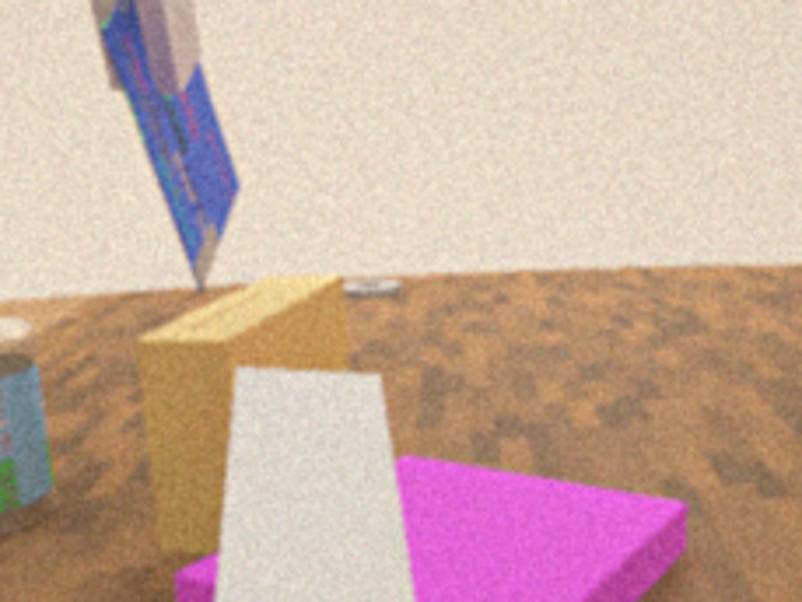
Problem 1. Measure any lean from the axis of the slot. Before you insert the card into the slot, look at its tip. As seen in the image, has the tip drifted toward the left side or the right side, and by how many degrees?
The right side, 12 degrees

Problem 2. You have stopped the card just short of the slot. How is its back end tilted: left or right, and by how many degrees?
Left, 12°

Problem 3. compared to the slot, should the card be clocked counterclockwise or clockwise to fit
clockwise

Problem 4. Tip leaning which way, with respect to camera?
Away from the camera.

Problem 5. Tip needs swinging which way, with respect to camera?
Toward the camera.

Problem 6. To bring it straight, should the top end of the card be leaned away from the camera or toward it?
Lean it 27 degrees away from the camera.
